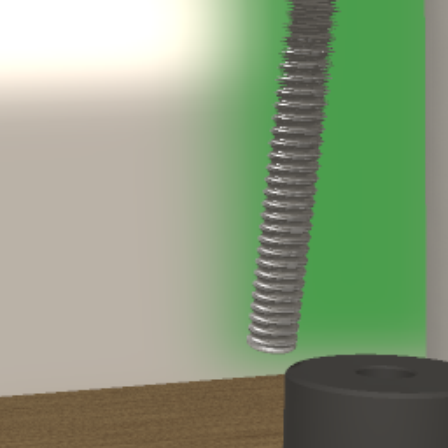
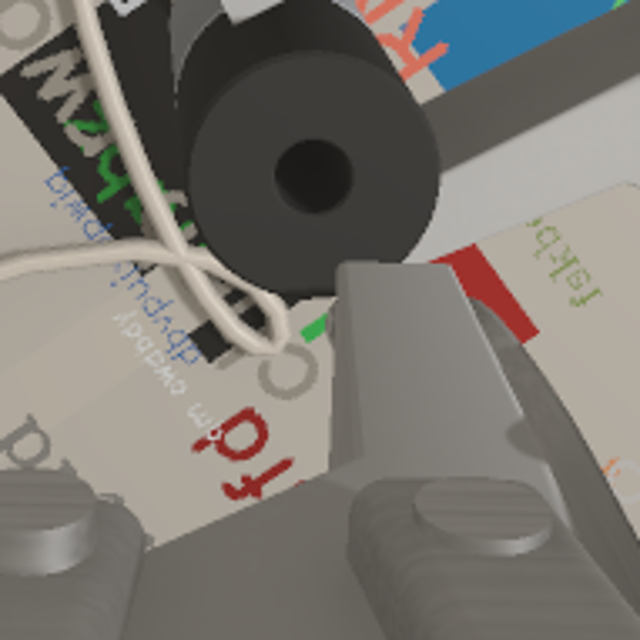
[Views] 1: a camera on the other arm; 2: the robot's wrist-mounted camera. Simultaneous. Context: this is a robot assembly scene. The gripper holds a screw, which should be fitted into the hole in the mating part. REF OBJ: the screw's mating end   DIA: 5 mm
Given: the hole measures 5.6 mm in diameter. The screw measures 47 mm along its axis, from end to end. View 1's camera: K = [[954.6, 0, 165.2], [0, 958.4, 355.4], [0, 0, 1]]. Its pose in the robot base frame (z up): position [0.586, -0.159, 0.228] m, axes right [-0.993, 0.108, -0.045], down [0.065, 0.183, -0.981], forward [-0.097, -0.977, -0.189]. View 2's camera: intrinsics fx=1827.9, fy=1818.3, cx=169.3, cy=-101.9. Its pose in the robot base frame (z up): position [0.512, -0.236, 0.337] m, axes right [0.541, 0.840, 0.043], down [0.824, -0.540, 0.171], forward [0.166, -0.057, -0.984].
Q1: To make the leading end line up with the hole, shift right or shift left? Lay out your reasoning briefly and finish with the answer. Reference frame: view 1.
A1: Leading end at (271, 345), hole at (385, 371)
Gap along the axis ≈ 2.2 mm
Pushed straight in, it lands at (270, 367)
Its miss has a component of 114.6 px left
Scale that way ≈ 10.55 px/mm
Offset = 114.6 / 10.55 = 10.9 mm
Answer: right
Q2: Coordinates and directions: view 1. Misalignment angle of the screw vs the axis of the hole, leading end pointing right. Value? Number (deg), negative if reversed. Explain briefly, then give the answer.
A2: Leading end at (271, 345)
20 mm back along its center line: (296, 135)
If it were straight, that would be at (275, 132)
The difference has a component of 22.9 px right
At about 11.06 px/mm, that's 22.9 / 11.06 = 2.1 mm
Its back end leans asin(2.1 / 20) = 6° that way, so its leading end points left
Answer: -6
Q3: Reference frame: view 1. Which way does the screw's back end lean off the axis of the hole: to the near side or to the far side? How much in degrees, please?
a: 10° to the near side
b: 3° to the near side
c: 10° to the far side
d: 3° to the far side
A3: a
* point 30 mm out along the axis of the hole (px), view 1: (399, 41)
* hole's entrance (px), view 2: (312, 177)
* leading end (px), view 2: (356, 323)
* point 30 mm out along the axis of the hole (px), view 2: (363, 325)
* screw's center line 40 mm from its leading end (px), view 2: (549, 489)
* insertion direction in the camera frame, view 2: [-0.02, -0.13, 0.99]
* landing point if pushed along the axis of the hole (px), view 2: (353, 313)
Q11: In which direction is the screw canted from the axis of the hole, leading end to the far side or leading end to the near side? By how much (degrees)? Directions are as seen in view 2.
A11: far side, 6°
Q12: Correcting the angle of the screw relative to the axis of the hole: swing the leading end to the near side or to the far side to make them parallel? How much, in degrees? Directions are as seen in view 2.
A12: near side, 6°
